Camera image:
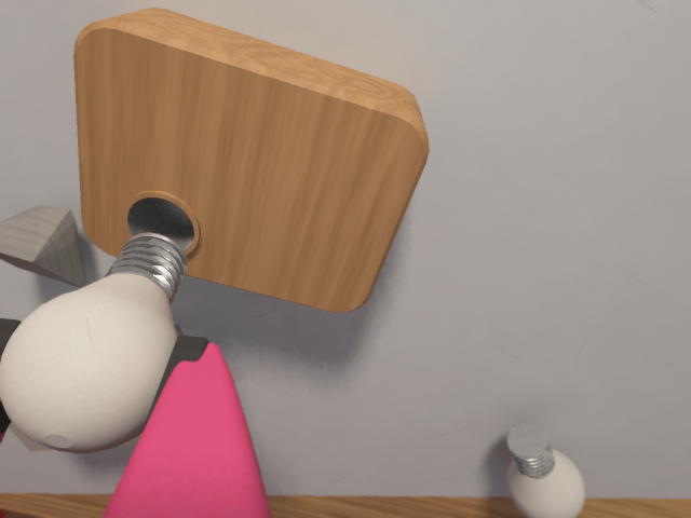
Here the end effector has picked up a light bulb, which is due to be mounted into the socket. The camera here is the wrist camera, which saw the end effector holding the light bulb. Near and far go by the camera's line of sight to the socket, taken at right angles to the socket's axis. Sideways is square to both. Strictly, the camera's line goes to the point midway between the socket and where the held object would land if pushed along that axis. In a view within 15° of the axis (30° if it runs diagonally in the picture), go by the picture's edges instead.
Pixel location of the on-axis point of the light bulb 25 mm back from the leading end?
(121, 323)
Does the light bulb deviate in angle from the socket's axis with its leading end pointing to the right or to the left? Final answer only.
Left
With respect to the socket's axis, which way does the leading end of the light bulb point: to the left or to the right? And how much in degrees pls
5° left
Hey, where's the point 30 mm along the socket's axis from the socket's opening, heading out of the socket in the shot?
(109, 294)
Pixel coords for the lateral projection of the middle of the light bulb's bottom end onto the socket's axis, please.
(150, 240)
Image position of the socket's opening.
(161, 227)
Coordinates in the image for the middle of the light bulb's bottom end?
(157, 255)
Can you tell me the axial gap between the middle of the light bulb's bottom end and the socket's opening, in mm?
7.1
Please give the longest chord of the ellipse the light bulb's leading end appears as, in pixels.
60
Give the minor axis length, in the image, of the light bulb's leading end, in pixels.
41
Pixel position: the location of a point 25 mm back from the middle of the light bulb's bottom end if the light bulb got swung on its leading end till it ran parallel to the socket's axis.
(114, 316)
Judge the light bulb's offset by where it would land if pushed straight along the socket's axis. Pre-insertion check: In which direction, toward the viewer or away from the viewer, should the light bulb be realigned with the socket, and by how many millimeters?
Toward the viewer, 3.3 mm
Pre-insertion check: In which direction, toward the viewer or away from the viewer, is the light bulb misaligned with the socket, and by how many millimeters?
Away from the viewer, 3.3 mm
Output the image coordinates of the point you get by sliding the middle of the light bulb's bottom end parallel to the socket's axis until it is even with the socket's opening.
(167, 242)
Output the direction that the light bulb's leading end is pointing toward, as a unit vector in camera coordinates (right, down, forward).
[0.01, -0.63, 0.77]
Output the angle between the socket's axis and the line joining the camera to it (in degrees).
39
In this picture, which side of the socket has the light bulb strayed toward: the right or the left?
It has strayed toward the right.
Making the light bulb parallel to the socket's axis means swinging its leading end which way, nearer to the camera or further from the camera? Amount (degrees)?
2° further
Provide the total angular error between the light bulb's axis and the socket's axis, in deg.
5
